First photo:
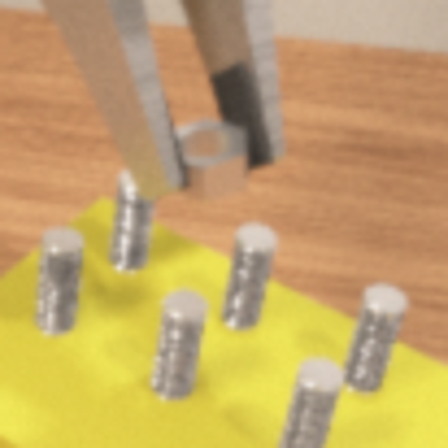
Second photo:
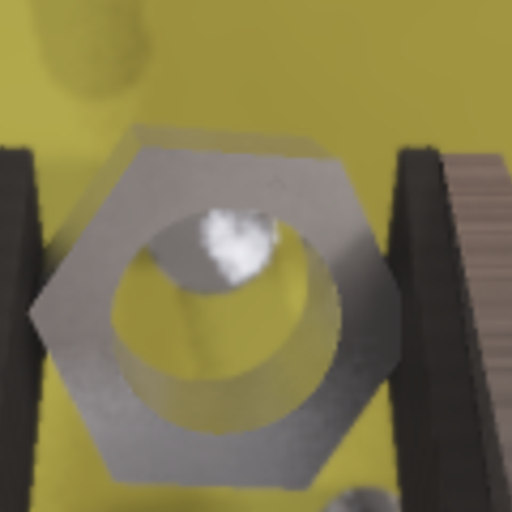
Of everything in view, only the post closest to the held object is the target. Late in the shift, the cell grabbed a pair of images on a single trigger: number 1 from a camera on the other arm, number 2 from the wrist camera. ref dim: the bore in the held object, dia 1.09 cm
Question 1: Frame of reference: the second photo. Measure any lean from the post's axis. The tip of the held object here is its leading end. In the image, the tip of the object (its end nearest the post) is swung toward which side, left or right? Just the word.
left
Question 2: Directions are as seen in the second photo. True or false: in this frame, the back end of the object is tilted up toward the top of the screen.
False
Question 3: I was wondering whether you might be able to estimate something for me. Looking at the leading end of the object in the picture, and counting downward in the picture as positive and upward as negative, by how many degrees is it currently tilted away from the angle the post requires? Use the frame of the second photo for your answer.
-7.5°
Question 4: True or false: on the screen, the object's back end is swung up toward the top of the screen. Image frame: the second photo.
False
